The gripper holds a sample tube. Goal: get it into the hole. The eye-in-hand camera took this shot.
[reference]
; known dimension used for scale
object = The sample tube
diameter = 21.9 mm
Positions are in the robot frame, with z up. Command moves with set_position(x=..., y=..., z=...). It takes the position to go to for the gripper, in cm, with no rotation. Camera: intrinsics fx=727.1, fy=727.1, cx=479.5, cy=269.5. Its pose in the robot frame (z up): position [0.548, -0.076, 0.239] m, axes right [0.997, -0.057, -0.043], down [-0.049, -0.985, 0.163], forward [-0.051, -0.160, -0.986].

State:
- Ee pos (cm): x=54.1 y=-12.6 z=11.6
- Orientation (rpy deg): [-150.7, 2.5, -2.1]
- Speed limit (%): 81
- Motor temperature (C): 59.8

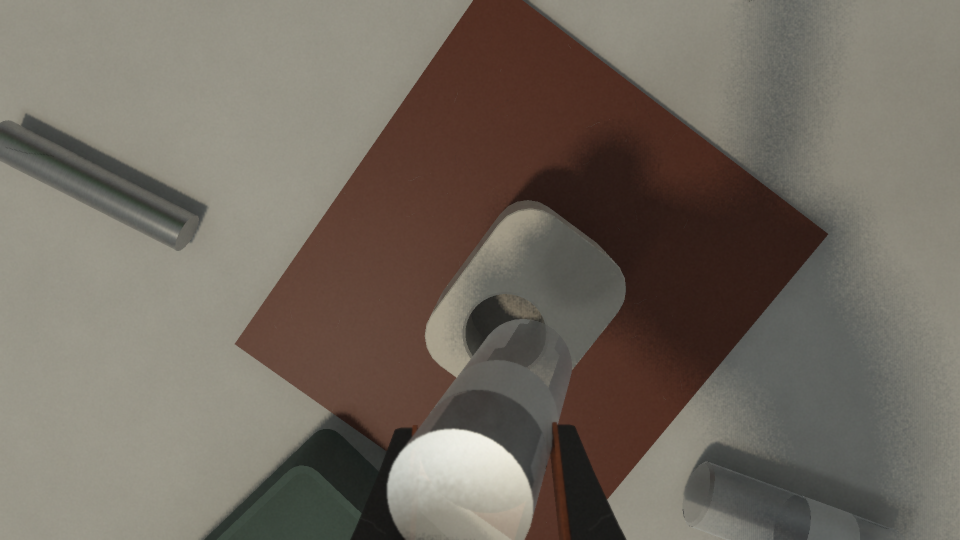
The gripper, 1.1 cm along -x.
set_position(x=53.0, y=-12.6, z=11.6)
